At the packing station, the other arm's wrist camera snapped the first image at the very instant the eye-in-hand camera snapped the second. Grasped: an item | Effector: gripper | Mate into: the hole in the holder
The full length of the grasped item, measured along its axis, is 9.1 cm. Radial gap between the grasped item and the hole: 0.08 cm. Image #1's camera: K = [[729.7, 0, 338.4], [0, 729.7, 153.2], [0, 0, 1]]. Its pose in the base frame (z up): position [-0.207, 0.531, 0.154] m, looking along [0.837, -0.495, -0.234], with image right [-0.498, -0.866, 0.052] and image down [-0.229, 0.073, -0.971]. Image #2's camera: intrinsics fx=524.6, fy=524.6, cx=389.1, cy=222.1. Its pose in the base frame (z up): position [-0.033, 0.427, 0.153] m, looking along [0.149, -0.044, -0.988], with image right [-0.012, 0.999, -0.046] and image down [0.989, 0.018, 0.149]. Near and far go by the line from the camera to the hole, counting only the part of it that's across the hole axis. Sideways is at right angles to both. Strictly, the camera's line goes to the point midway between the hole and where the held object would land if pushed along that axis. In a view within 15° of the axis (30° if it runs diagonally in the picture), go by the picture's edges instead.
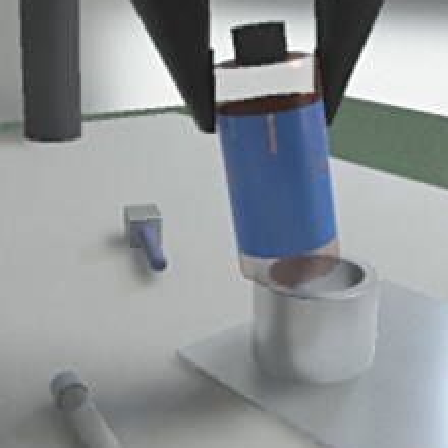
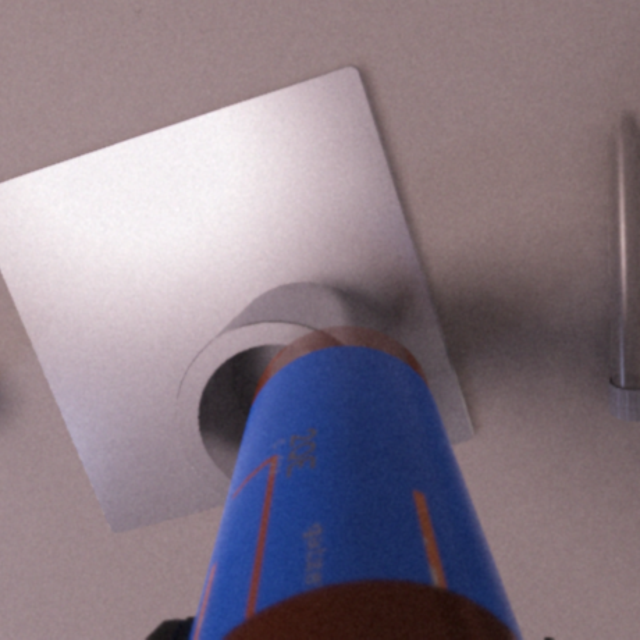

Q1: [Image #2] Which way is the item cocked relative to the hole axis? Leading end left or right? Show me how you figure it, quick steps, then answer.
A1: Leading end at [343, 403]
30 mm back along its center line: [348, 502]
If it were straight, that would be at [318, 494]
The difference has a component of 30.8 px right
At about 6.16 px/mm, that's 30.8 / 6.16 = 5.0 mm
Its tail end leans asin(5.0 / 30) = 10° that way, so its leading end points left
=> left
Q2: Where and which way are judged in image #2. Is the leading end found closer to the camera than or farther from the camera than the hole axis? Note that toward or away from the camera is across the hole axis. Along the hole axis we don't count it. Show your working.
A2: Image #2: leading end at [343, 403], hole at [278, 422]
Image #1: leading end at [291, 266], hole at [316, 272]
Let g be the gap along the axis, d the offset away from image #2's camera, and s the offset to the right in image #2
s ≈ 12.1 mm
In image #2 it looks -8.9 mm out along the axis: 0.54 g + 0.84 d - 0.07 s = -8.9
In image #1 it looks 1.7 mm out along the axis: 0.92 g + 0.38 d - 0.06 s = 1.7
Solving: g = 9.0 mm, d = -15.4 mm
=> closer
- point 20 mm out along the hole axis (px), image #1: [318, 225]
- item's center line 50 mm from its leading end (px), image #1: [273, 139]
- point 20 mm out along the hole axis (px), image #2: [253, 474]
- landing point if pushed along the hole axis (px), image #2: [348, 384]
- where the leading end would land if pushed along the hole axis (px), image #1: [290, 288]
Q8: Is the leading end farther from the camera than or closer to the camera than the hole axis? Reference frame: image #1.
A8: closer
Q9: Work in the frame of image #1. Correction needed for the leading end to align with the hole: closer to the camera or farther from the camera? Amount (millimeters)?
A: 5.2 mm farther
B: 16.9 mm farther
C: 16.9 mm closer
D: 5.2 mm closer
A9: B
